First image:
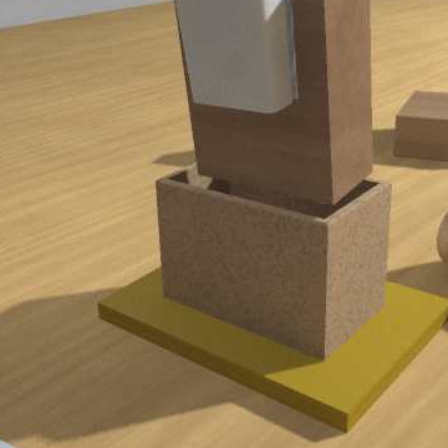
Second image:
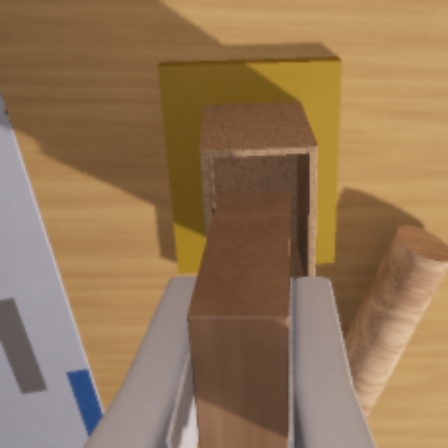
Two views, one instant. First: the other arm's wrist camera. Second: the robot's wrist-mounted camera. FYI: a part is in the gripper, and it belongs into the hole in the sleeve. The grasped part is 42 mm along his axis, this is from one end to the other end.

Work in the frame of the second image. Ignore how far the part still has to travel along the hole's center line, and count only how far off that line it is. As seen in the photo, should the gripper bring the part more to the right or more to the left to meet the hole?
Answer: It should bring it more to the right.
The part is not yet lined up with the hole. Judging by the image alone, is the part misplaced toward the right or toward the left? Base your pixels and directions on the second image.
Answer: Toward the left
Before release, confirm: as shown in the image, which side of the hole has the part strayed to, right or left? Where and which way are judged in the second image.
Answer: Left
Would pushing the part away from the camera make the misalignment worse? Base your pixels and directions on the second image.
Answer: Yes
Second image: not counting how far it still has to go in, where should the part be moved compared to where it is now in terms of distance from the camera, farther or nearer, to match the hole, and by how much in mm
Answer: nearer, 4.1 mm
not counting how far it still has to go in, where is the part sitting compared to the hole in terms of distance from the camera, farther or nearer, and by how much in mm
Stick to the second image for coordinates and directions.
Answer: farther, 4.1 mm
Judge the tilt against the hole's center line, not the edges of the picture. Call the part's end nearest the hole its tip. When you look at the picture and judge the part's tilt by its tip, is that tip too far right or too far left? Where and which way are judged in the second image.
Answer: The tip is too far right.
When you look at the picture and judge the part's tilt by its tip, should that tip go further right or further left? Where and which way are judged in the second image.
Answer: The tip should go further left.
